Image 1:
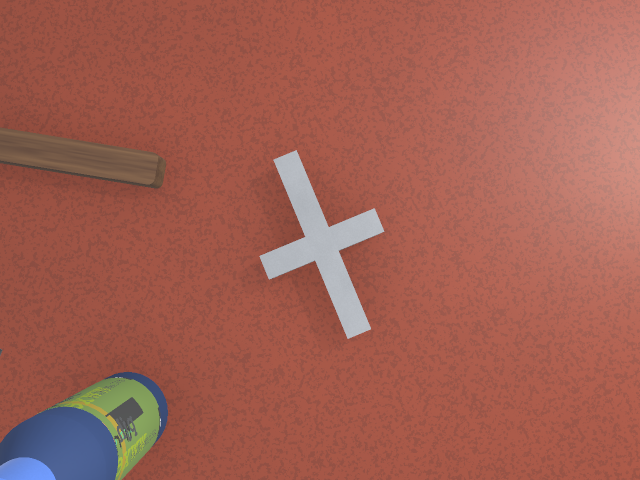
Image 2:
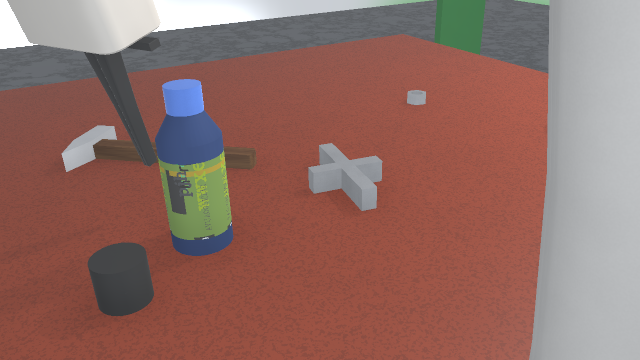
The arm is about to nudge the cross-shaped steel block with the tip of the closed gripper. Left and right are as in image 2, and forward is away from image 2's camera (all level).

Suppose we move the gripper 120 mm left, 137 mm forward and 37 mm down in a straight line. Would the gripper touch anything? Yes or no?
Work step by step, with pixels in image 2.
Path of the gripper's tip: [151, 163] to [85, 145]
Height above the table: 50 mm to 13 mm
After 167 mm, a finger hits the hammer at [83, 144].
Answer: Yes
